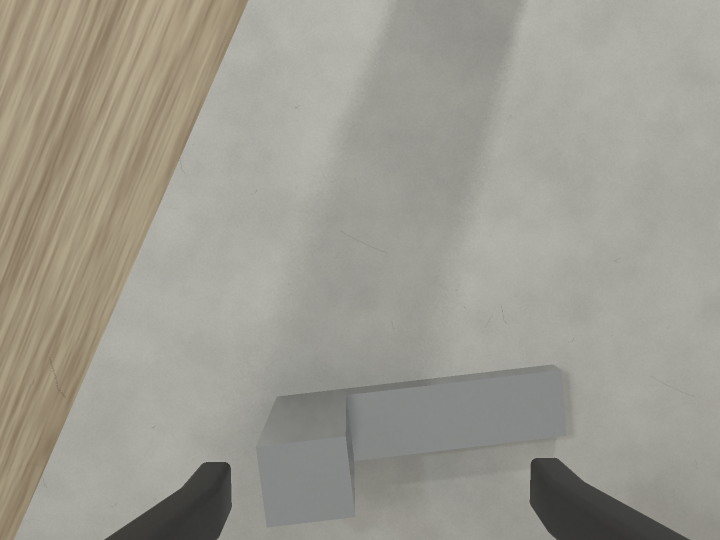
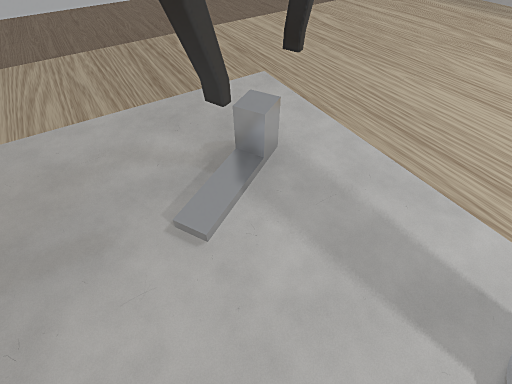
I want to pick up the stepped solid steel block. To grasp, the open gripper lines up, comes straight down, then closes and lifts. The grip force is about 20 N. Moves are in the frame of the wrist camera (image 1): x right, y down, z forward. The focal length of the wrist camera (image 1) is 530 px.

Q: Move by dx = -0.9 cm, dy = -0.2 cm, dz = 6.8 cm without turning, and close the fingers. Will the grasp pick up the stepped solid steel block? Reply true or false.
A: true
